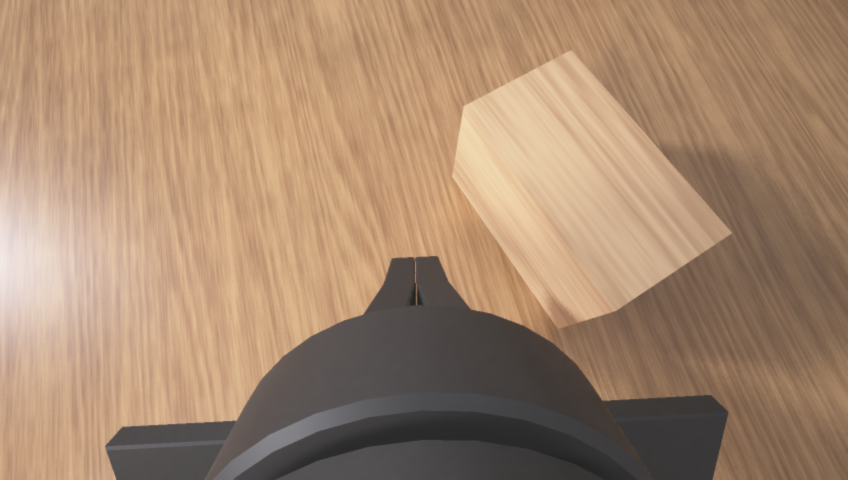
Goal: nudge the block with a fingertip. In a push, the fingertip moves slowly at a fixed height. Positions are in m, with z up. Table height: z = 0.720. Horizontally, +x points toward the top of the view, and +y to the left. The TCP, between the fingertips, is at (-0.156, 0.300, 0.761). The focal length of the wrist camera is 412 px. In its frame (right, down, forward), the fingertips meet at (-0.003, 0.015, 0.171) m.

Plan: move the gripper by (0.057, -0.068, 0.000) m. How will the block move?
It slides, and turns clockwise by about 25° (seen from above).

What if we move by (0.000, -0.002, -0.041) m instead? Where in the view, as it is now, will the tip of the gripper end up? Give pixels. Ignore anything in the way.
(420, 294)

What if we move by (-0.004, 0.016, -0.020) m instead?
(381, 294)
